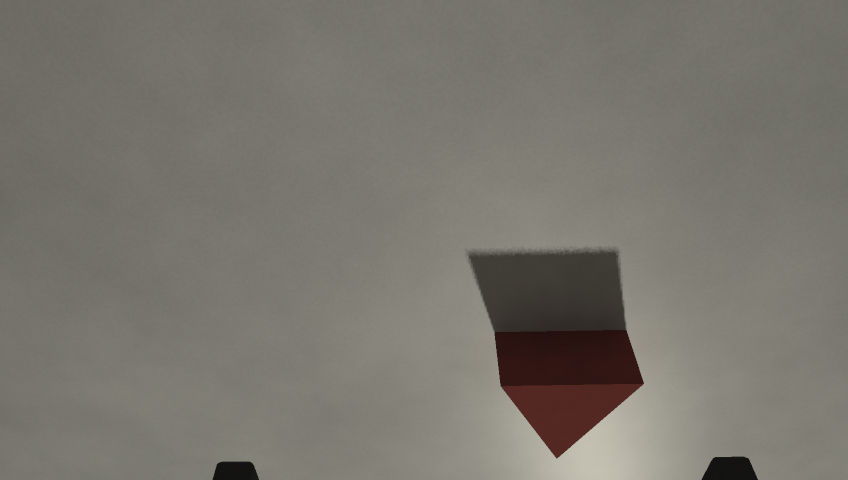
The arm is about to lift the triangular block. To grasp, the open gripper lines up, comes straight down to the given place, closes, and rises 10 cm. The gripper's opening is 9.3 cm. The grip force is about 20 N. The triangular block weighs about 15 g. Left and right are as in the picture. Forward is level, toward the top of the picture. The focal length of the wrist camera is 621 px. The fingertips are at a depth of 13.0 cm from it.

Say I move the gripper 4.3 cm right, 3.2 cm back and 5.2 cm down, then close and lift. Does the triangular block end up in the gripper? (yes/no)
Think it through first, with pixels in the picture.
Open fingertips: [450, 372] and [755, 368]
Their height above the table: 1.0 cm
Way in: clear.
The fingers overlap it by 1.1 cm from their tips.
Width at the pads: 3.7 cm
Once gripped, the pads press on it about 5° from head-on.
Weight: about 15 g
Center of mass: [560, 383], 0.6 cm horizontally from the middle of where it's gripped
The pads can hold that.
Answer: yes

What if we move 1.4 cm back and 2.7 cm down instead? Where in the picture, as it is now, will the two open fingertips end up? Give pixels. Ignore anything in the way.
[289, 406] and [651, 402]

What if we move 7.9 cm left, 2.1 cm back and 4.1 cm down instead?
[18, 379] and [348, 375]

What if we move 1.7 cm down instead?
[273, 408] and [678, 404]

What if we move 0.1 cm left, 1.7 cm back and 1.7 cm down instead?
[279, 446] and [655, 442]
